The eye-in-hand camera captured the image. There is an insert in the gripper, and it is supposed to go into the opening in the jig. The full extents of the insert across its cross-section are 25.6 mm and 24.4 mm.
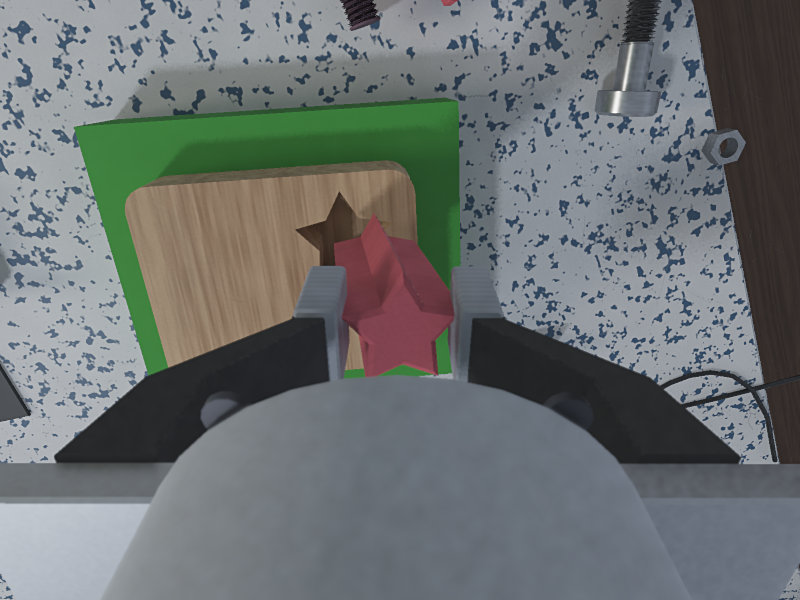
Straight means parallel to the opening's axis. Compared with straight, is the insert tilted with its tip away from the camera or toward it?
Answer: It's tilted with its tip away from the camera.
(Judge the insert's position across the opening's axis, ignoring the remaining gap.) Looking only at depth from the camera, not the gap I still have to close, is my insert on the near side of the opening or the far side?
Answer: It's on the far side.
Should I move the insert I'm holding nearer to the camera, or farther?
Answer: I should move it nearer.
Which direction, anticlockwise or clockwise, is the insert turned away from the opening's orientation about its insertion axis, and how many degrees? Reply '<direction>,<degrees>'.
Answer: clockwise,4
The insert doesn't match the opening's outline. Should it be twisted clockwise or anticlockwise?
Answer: anticlockwise
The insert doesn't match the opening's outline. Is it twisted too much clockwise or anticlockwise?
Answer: clockwise
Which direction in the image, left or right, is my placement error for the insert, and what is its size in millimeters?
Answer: Right, 9.9 mm
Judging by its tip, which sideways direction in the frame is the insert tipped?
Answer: Left
